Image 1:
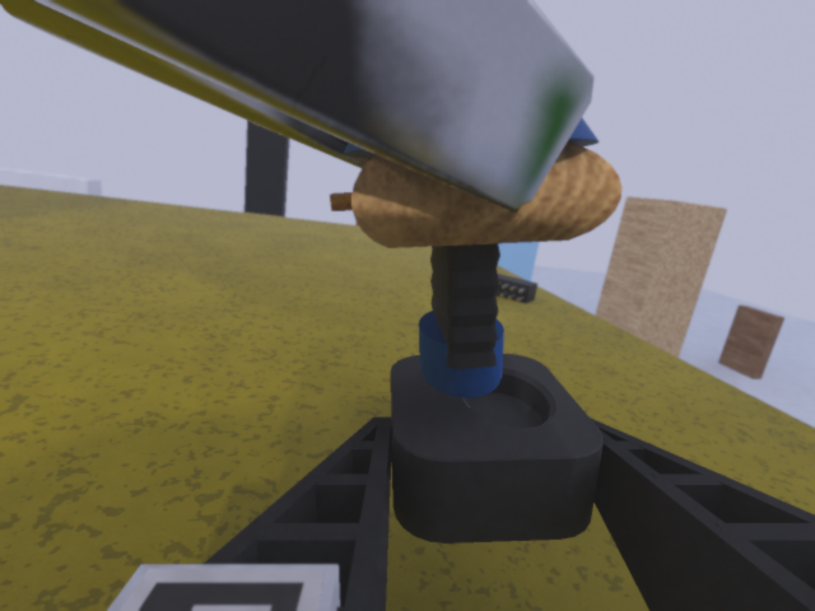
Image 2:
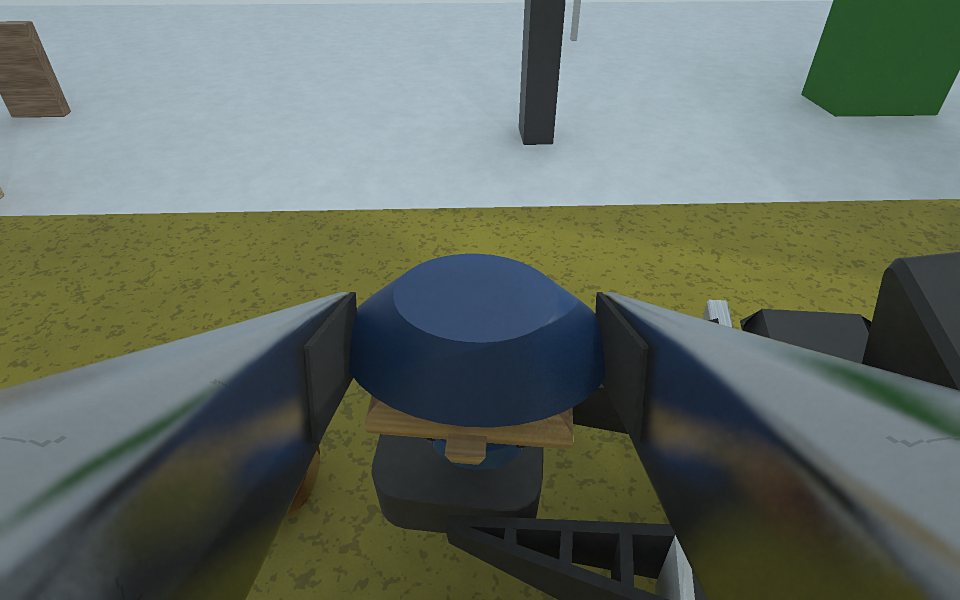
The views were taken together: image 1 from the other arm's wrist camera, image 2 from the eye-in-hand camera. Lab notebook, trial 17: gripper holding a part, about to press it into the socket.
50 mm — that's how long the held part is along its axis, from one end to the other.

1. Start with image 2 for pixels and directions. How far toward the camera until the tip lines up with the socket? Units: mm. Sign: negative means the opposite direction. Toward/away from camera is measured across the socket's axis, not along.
-11.0
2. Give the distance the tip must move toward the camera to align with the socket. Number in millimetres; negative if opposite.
-11.0
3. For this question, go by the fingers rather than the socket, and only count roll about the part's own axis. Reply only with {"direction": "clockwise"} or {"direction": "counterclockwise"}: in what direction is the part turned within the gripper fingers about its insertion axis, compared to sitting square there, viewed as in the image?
{"direction": "clockwise"}
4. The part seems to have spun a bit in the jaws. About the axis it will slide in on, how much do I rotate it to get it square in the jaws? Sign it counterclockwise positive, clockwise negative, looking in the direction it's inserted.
5.3°
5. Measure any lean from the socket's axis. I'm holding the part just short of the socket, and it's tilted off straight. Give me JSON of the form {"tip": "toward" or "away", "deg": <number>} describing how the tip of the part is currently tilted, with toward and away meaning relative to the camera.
{"tip": "away", "deg": 2.0}
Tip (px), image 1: (459, 370)
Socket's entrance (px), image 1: (505, 393)
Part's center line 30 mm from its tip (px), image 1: (460, 205)
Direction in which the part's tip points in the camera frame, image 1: [0.03, 0.96, 0.29]
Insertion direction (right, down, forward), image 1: [0.00, 0.96, 0.29]
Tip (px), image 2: (477, 442)
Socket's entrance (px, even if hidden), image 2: (463, 420)
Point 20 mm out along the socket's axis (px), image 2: (461, 372)
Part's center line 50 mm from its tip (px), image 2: (475, 296)
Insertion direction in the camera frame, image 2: [0.00, 0.71, 0.71]
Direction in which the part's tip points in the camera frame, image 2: [0.01, 0.68, 0.73]
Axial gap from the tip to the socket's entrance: 7.4 mm
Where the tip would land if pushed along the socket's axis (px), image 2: (477, 458)
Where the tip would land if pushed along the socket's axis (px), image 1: (458, 406)
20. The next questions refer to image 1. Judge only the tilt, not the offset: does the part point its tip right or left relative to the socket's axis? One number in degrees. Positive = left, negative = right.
-2.0
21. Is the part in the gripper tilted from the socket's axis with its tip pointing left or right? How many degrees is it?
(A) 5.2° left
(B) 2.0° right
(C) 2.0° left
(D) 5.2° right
B
